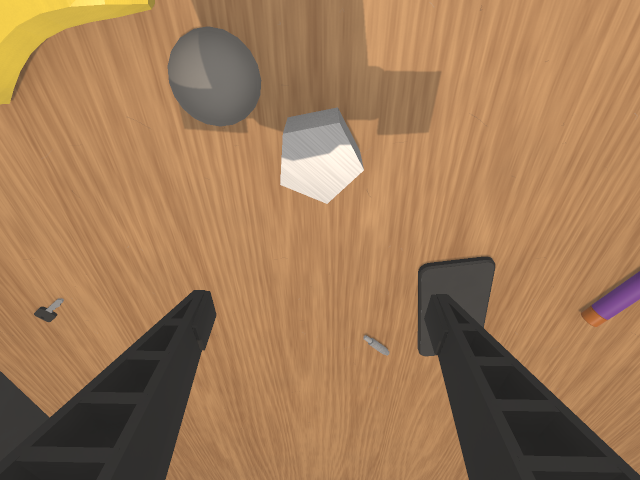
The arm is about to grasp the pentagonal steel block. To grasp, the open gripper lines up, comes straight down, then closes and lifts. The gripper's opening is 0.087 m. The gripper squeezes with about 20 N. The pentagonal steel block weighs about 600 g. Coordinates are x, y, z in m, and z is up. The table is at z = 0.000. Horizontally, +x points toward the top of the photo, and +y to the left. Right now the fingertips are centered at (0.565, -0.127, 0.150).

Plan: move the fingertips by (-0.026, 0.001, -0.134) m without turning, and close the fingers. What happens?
It slips out as the fingers close.

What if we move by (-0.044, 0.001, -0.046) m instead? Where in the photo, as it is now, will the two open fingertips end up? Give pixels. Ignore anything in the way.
(246, 294) and (392, 297)

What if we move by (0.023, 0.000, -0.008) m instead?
(208, 245) and (433, 249)

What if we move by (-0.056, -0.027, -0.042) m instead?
(294, 313) and (437, 316)

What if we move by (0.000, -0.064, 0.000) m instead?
(370, 304) and (585, 307)

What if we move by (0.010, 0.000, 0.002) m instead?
(207, 288) and (433, 292)

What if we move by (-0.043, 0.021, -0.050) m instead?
(215, 288) and (359, 290)
